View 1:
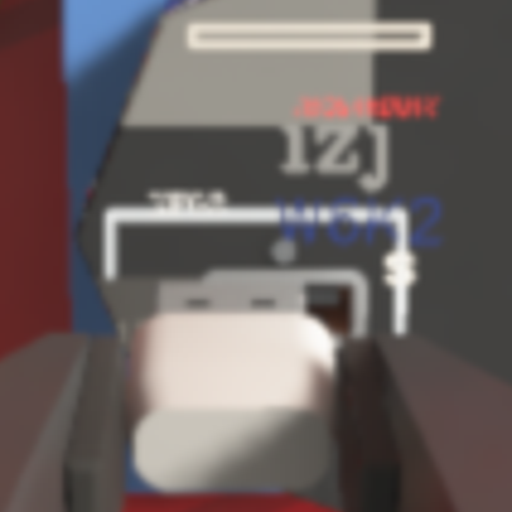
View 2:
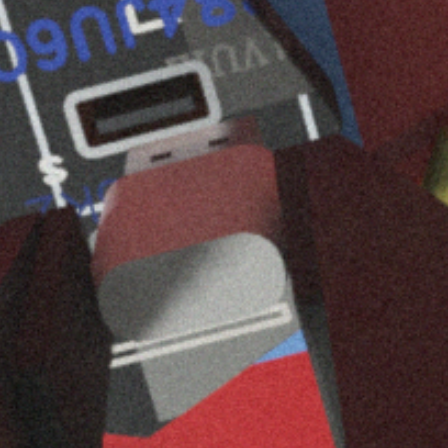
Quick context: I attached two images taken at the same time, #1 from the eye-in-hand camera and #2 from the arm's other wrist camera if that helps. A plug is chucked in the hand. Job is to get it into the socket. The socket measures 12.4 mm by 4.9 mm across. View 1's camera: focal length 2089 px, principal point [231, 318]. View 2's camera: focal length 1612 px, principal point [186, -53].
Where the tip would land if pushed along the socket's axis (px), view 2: [197, 122]
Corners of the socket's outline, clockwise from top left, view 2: [73, 102], [197, 69], [211, 116], [87, 149]
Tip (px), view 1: [229, 307]
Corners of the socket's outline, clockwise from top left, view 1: [212, 281], [354, 281], [353, 335], [213, 335]
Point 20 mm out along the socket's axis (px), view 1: [289, 378]
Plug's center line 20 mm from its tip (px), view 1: [231, 391]
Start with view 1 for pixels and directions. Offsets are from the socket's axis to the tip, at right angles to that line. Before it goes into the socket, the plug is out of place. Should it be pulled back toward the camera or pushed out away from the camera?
Pushed out
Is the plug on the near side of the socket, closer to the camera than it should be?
Yes
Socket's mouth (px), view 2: [142, 109]
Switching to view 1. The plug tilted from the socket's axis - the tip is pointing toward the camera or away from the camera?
Toward
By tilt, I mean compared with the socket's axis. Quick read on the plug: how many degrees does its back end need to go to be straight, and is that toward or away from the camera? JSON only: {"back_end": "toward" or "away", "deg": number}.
{"back_end": "toward", "deg": 2}
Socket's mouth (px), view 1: [283, 308]
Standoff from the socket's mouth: 9 mm
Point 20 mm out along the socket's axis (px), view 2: [135, 184]
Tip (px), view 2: [197, 152]
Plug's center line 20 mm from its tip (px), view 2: [194, 231]
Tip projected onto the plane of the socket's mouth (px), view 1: [229, 279]
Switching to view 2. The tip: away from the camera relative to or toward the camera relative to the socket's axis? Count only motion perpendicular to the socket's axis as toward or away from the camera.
Away
